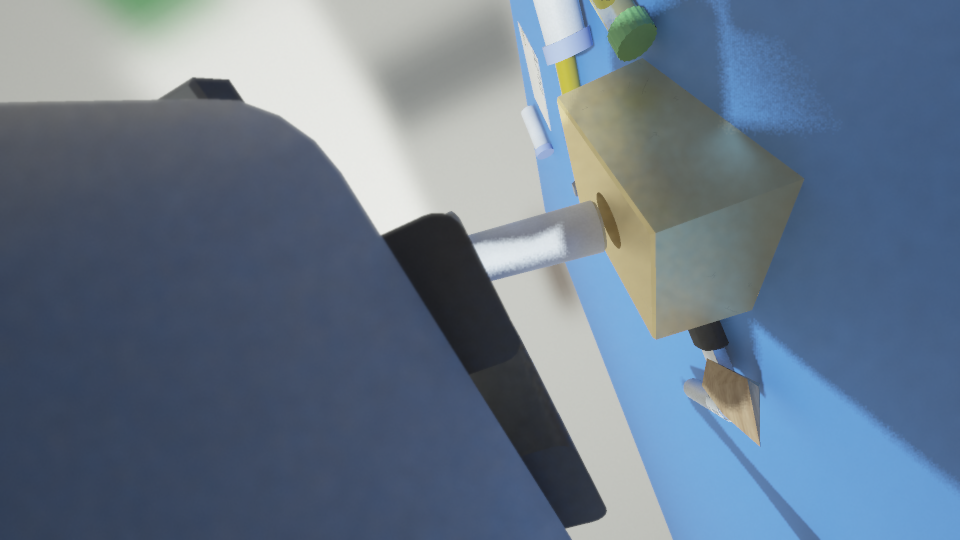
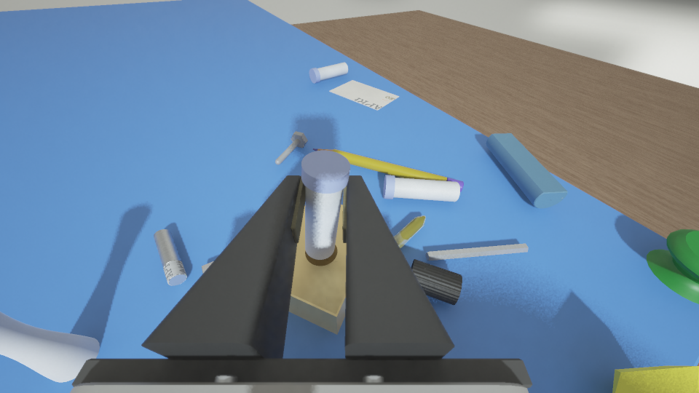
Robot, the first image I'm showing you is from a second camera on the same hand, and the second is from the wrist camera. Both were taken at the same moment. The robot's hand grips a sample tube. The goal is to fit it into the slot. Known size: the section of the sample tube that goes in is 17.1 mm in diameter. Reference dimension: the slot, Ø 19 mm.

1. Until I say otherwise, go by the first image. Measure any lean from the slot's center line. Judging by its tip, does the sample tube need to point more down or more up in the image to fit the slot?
up
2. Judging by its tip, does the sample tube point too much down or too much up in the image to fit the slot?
down
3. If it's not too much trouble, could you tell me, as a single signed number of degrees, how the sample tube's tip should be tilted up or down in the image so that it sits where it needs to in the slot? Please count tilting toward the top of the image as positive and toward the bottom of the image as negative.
+6°
